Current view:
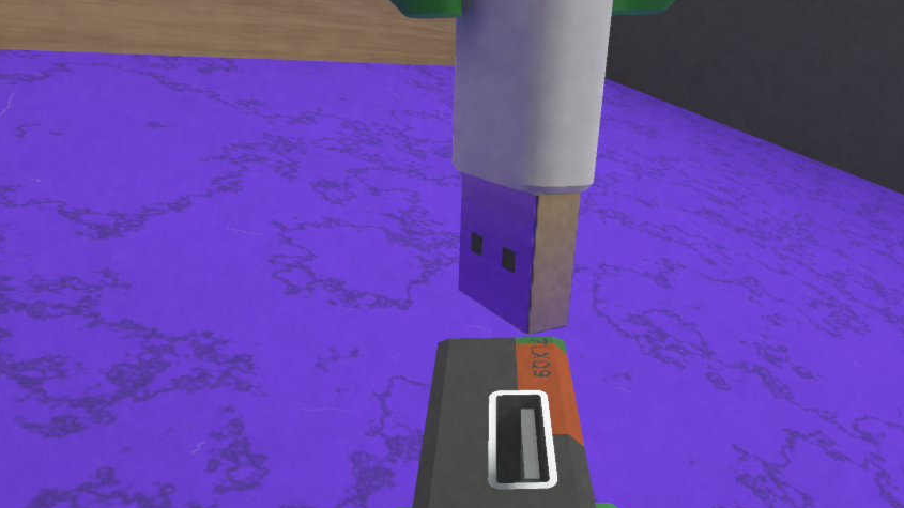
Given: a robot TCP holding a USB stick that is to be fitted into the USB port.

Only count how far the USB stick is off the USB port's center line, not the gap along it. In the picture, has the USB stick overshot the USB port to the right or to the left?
It has overshot to the left.

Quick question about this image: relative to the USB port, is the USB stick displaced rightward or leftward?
It's displaced leftward.

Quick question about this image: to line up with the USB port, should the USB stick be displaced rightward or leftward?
It should be displaced rightward.

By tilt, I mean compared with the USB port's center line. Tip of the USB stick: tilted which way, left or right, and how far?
4° to the left

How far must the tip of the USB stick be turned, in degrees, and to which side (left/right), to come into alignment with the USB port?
4 degrees, right

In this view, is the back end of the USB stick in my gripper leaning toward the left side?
No

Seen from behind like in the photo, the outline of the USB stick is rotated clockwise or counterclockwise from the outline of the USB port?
counterclockwise

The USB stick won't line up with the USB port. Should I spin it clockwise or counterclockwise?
Spin it 32° clockwise.

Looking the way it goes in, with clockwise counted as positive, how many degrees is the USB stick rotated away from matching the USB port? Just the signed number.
-32

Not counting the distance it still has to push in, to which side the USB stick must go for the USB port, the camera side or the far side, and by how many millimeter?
To the camera side, 4 mm.

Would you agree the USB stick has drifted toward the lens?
No

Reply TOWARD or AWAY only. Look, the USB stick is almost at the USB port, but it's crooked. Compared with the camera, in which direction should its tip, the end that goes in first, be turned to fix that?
AWAY
